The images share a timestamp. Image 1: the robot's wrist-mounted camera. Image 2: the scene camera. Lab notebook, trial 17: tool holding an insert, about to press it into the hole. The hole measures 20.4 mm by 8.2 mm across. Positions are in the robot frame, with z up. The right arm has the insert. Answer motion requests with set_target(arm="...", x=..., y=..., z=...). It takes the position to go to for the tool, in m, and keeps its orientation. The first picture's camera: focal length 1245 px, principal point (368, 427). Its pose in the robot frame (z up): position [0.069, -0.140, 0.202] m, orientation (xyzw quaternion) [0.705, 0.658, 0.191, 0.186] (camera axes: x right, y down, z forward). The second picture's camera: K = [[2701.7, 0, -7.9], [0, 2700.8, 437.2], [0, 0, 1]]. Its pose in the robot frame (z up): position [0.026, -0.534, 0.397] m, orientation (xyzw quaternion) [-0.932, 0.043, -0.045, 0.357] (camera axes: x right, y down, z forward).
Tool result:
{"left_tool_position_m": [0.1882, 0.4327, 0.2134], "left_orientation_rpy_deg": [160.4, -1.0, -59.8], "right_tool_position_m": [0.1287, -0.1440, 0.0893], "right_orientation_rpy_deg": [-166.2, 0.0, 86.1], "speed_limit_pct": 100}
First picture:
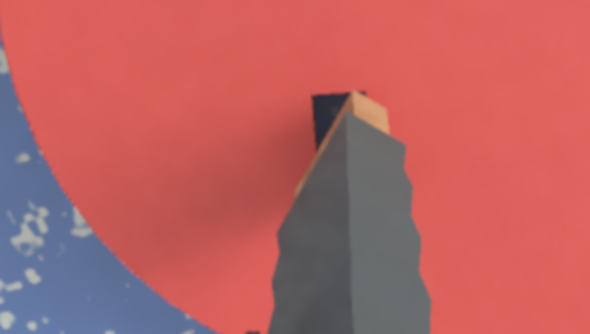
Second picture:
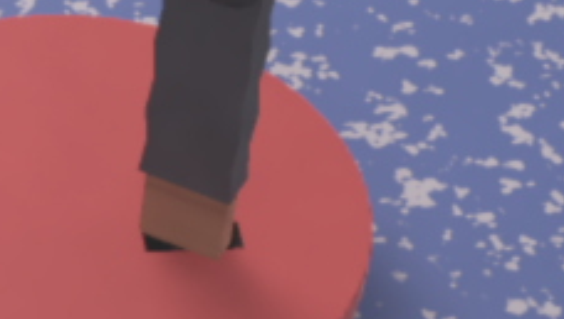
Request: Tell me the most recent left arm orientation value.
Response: [160.4, -1.0, -59.8]

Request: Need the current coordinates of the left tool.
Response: [0.1882, 0.4327, 0.2134]
